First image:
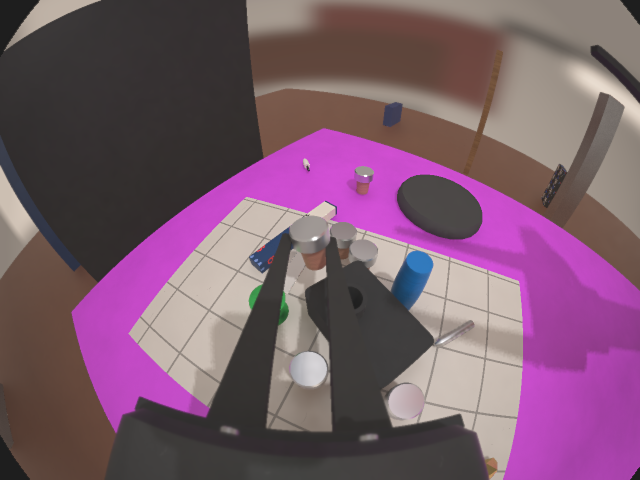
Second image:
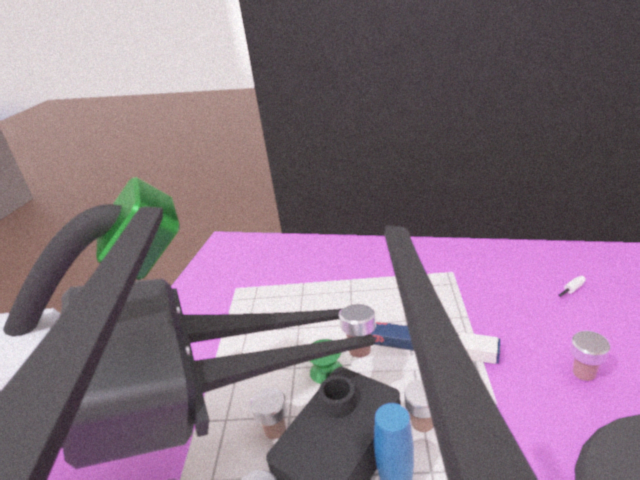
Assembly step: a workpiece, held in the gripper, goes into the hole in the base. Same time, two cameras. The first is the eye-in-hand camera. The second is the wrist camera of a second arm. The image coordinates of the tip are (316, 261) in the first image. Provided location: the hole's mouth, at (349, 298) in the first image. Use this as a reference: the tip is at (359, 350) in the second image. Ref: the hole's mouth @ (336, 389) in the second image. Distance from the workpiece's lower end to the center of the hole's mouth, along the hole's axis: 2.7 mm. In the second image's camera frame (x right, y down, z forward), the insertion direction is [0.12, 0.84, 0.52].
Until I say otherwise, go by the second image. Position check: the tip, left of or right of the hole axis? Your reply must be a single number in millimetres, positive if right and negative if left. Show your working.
Tip at (359, 350), hole at (336, 389)
Gap along the axis ≈ 2.7 mm
Pushed straight in, it lands at (360, 353)
Its miss has a component of 27.7 px right
Scale that way ≈ 1.46 px/mm
Offset = 27.7 / 1.46 = 19.0 mm
=> 19.0
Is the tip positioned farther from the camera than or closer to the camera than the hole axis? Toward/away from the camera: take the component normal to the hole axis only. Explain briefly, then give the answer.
The second image: tip at (359, 350), hole at (336, 389)
The first image: tip at (316, 261), hole at (349, 298)
Let g be the gap along the axis, d the offset away from the second image's camera, and s the offset to the right in the second image
s ≈ 19.0 mm
In the second image it looks 23.2 mm out along the axis: 0.66 g + 0.75 d - 0.03 s = 23.2
In the first image it looks -26.4 mm across the axis (right is positive): -0.99 d + 0.15 s = -26.4
Solving: g = 2.4 mm, d = 29.5 mm
=> Farther
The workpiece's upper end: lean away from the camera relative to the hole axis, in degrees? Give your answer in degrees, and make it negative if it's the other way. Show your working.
If it were straight, the workpiece would be seen about 45° from end-on
It's seen about 54° from end-on
Its upper end leans 54 - 45 = 9° farther from the camera, so its tip points closer to the camera
=> 9
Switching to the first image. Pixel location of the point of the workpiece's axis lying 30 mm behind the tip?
(308, 229)
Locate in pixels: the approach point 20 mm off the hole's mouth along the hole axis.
(351, 281)
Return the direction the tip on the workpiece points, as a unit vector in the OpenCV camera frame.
[0.12, 0.72, 0.69]
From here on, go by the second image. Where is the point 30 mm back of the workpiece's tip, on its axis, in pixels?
(357, 314)
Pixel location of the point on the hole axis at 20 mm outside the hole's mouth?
(333, 367)
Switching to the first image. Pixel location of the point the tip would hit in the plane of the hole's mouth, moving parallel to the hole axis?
(316, 264)
